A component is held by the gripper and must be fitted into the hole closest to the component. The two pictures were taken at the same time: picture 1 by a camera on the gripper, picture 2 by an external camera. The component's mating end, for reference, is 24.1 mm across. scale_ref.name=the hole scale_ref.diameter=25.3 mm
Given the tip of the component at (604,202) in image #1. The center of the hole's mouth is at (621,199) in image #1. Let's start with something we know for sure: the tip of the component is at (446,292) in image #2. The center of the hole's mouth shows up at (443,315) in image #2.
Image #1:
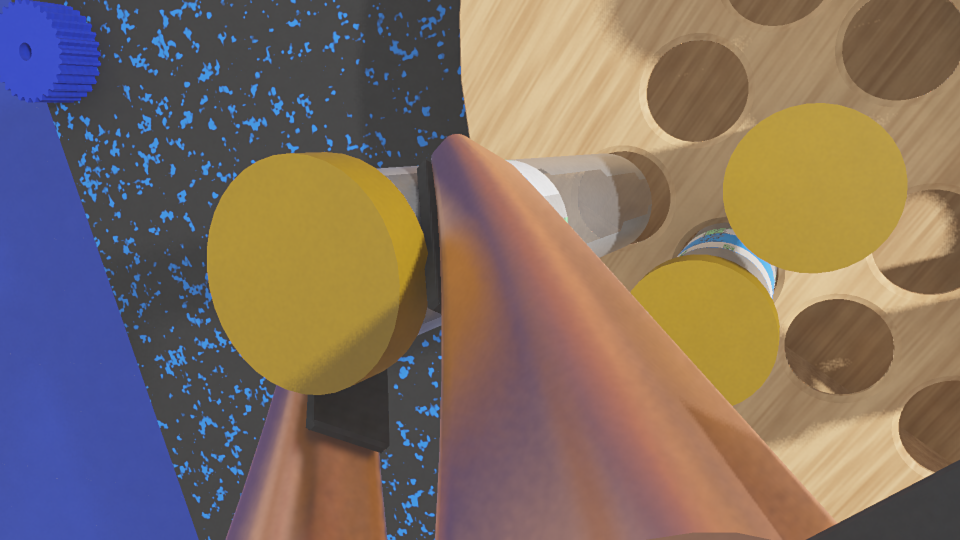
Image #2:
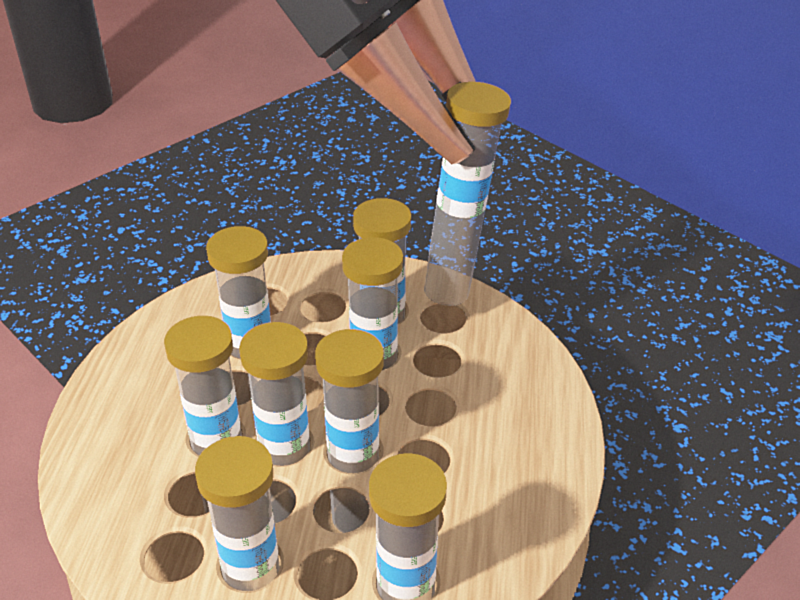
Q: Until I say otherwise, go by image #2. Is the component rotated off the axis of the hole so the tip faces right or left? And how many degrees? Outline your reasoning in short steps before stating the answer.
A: Tip at (446,292)
50 mm back along its center line: (459,215)
If it were straight, that would be at (450,215)
The difference has a component of 9.2 px right
At about 2.02 px/mm, that's 9.2 / 2.02 = 4.6 mm
Its tail end leans asin(4.6 / 50) = 5° that way, so its tip points left
So: Left, 5°
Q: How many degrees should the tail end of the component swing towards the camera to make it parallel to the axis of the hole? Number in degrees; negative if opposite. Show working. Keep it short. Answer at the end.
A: If it were straight, the component would be seen about 49° from end-on
It's seen about 51° from end-on
Its tail end leans 51 - 49 = 2° away from the camera, so its tip points towards the camera
So: +2
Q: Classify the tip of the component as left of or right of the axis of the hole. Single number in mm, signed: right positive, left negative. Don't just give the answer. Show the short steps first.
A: Tip at (446,292), hole at (443,315)
Gap along the axis ≈ 17.5 mm
Pushed straight in, it lands at (445,316)
Its miss has a component of 1.8 px right
Scale that way ≈ 1.85 px/mm
Offset = 1.8 / 1.85 = 1.0 mm
So: +1.0
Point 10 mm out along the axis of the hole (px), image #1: (613,203)
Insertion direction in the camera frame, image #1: [0.37, -0.19, 0.91]
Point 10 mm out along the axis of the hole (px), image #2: (444,302)
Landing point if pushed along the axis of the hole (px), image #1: (619,195)
